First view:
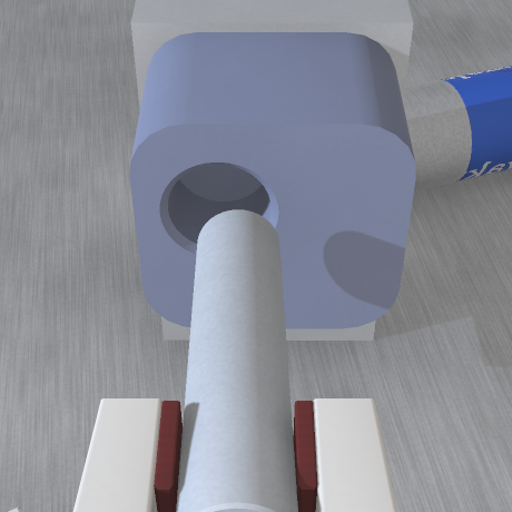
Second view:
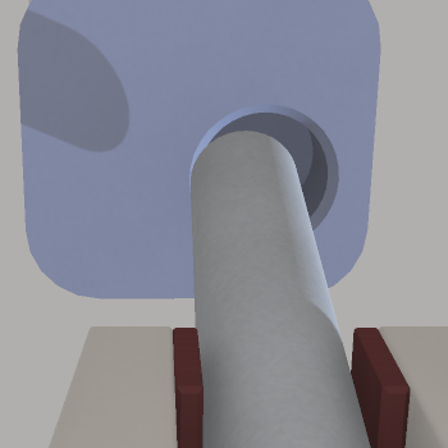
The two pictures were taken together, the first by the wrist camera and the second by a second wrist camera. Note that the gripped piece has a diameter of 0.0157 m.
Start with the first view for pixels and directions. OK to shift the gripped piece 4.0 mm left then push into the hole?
Not yet. Tilt the gripped piece's rear end 9° away from the camera, pivoting on its leading end. Then make that move, and guide it straight in.
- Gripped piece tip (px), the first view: (238, 246)
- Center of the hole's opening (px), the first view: (219, 212)
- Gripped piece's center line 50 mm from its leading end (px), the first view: (237, 418)
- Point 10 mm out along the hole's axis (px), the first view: (217, 245)
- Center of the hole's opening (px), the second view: (264, 179)
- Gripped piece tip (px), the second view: (243, 181)
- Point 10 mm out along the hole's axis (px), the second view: (270, 195)
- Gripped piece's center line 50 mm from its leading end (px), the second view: (271, 368)
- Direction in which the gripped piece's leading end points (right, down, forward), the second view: [0.02, -0.49, 0.87]
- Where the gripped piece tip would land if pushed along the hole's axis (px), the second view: (239, 168)
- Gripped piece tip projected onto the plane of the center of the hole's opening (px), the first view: (239, 220)
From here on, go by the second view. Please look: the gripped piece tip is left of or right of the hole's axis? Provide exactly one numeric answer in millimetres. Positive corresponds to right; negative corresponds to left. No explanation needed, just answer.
-3.9
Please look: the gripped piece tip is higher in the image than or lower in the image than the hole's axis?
Higher
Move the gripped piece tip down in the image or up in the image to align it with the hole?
Down
